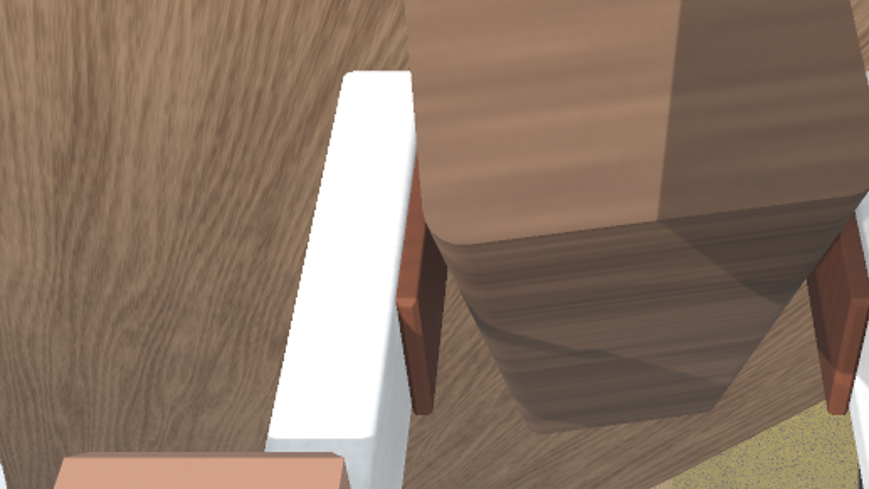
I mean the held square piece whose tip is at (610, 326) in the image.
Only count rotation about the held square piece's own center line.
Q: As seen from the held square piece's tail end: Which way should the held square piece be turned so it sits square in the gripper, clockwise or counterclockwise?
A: Clockwise
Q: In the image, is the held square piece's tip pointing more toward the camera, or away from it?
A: Away
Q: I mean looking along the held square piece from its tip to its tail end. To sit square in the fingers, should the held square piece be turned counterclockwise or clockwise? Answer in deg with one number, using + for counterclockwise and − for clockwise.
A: 7
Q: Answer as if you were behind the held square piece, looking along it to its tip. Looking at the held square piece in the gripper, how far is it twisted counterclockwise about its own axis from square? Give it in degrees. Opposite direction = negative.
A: 7
